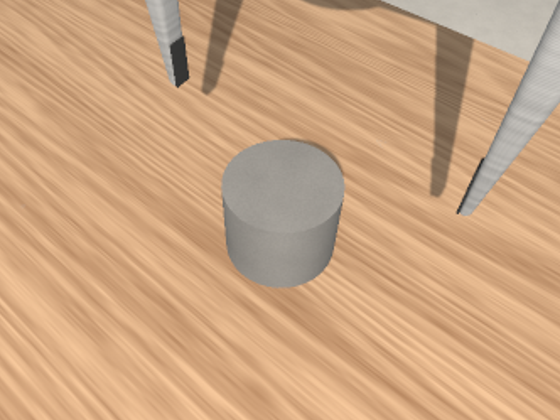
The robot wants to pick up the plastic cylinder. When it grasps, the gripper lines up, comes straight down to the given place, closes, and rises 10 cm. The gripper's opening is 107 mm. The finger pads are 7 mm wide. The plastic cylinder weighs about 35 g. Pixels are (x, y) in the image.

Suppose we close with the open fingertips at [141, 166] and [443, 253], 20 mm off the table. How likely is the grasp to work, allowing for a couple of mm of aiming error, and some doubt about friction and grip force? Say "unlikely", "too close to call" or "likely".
likely
